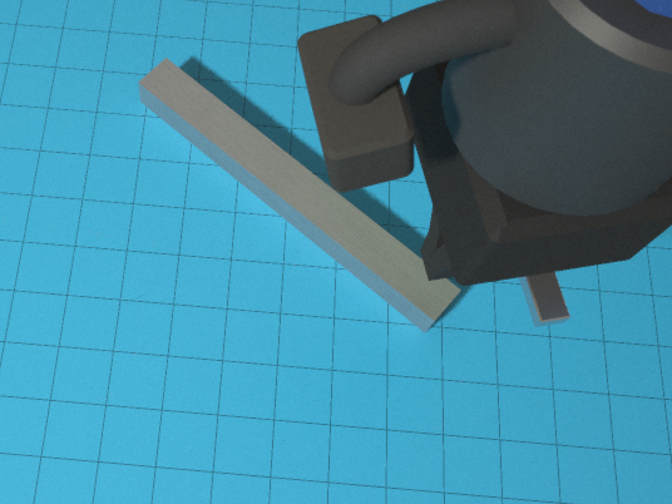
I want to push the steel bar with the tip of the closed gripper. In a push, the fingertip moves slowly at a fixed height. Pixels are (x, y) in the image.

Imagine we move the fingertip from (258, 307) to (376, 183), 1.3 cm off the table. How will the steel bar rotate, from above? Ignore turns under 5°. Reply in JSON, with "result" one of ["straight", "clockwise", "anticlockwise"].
{"result": "anticlockwise"}
